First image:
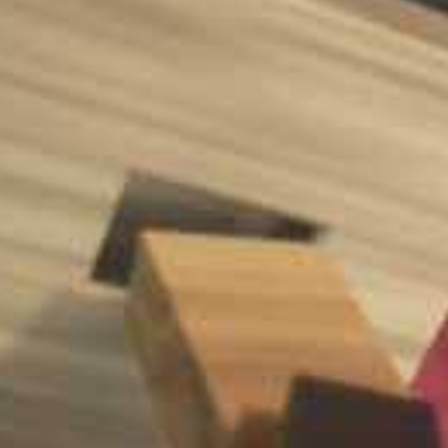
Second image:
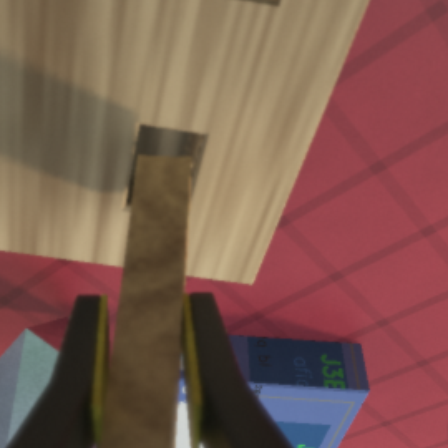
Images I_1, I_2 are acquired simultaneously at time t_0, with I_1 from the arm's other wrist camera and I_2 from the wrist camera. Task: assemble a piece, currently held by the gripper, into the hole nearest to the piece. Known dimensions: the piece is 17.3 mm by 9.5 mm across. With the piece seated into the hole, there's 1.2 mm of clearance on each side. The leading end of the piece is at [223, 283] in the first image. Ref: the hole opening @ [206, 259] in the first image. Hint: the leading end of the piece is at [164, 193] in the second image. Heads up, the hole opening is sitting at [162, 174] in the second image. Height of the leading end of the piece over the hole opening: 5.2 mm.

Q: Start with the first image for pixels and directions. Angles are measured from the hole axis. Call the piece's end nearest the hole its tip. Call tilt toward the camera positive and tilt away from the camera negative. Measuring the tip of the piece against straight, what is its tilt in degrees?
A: +2.9°
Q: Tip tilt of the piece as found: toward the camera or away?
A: As found, the tip is tilted 2.9° toward the camera.
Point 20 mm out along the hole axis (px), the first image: [263, 378]
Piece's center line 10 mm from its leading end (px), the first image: [254, 346]
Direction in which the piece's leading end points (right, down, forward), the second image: [0.07, -0.81, 0.59]
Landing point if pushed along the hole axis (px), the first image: [209, 254]
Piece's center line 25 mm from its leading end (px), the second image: [155, 296]
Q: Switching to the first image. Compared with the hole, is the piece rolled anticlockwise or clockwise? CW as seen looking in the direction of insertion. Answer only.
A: Anticlockwise
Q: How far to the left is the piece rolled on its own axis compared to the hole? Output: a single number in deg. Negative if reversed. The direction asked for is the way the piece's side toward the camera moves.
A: 10.0
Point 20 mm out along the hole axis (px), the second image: [159, 249]
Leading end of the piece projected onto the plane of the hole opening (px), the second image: [165, 175]
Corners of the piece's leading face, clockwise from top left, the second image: [137, 155], [191, 157], [188, 227], [140, 225]
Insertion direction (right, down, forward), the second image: [0.03, -0.79, 0.61]
